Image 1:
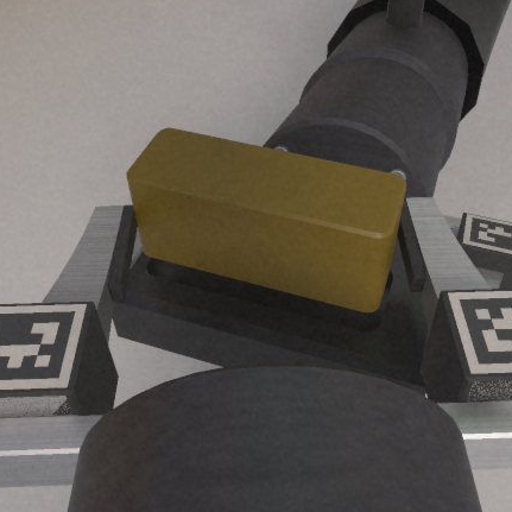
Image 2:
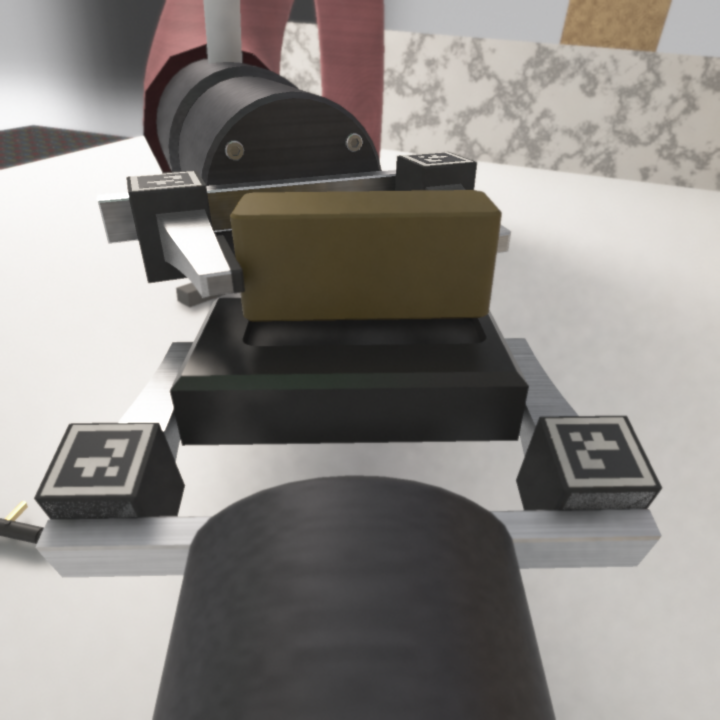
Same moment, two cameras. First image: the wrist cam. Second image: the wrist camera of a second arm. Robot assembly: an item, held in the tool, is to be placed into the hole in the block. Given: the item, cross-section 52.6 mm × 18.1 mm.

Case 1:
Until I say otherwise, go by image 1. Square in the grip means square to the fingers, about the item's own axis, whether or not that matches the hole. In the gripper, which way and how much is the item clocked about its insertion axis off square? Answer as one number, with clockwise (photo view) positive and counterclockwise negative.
20°
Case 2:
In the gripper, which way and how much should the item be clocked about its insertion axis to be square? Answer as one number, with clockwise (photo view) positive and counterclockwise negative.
-20°
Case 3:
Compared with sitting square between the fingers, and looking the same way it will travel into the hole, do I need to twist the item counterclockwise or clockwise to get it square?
counterclockwise
